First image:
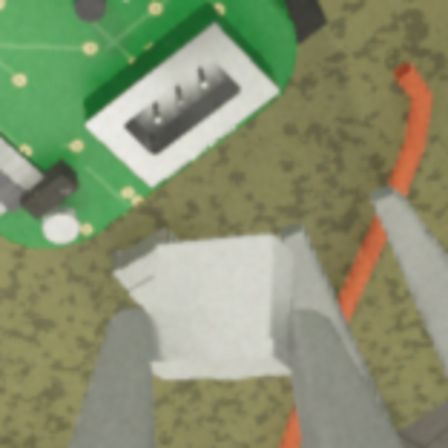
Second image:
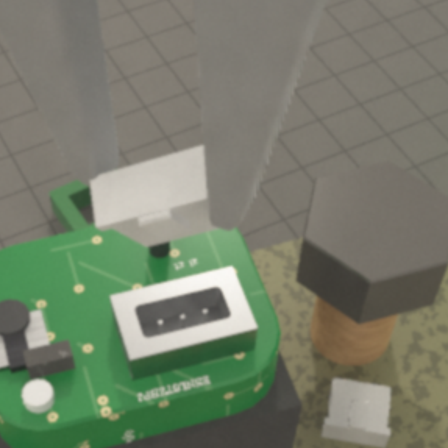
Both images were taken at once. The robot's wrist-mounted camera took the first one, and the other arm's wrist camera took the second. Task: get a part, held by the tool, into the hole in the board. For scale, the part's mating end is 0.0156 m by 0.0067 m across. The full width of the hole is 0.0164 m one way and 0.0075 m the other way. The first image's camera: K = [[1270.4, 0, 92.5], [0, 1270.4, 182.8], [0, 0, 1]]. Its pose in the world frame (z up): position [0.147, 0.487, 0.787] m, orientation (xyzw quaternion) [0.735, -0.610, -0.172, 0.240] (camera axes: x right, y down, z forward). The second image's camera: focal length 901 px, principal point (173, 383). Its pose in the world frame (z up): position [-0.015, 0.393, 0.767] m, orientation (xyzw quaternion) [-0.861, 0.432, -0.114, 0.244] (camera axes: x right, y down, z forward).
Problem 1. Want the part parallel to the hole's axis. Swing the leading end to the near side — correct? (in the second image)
yes
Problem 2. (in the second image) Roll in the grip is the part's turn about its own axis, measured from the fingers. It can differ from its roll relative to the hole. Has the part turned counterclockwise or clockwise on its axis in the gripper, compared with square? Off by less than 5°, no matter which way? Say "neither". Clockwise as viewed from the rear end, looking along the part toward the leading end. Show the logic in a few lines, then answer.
Across its leading end, its midline runs from (141, 226) to (238, 201)
Square in the fingers, that would run from (144, 201) to (235, 228)
So it's rolled about 30° counterclockwise
=> counterclockwise
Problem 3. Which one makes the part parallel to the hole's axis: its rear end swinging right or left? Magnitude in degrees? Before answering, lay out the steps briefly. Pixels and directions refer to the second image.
Leading end at (189, 214)
10 mm back along its center line: (163, 197)
If it were straight, that would be at (189, 166)
The difference has a component of 25.5 px left
At about 7.15 px/mm, that's 25.5 / 7.15 = 3.6 mm
Its rear end leans asin(3.6 / 10) = 21° that way, so its leading end points right
=> right, 21°
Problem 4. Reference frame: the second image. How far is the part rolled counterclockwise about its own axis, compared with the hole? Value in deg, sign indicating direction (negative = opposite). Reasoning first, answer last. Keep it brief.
Across its leading end, its midline runs from (141, 226) to (238, 201)
Matched to the hole, that would run from (144, 237) to (235, 190)
So it's rolled about 13° clockwise
=> -13
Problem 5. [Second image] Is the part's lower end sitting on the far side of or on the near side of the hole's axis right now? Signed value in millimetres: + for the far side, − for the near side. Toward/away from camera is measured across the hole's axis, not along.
-3.2
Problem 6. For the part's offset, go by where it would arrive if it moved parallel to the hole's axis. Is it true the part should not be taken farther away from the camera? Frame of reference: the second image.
No
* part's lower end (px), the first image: (224, 248)
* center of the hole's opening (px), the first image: (181, 108)
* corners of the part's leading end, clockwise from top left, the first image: (154, 243), (273, 232), (294, 252), (178, 262)
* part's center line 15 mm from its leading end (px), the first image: (215, 367)
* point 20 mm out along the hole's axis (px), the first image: (197, 189)
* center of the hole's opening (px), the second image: (182, 311)
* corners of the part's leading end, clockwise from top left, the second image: (139, 205), (235, 180), (241, 223), (144, 247)
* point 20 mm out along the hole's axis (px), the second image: (181, 238)
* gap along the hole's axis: 29.1 mm
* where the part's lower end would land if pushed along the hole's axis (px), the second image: (189, 326)
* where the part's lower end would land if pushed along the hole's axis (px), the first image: (198, 122)
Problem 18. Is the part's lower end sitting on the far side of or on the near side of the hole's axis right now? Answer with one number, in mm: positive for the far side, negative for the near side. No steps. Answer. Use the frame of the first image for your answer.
2.8
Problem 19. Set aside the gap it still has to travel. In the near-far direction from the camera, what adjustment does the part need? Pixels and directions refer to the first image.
Move it nearer the camera.
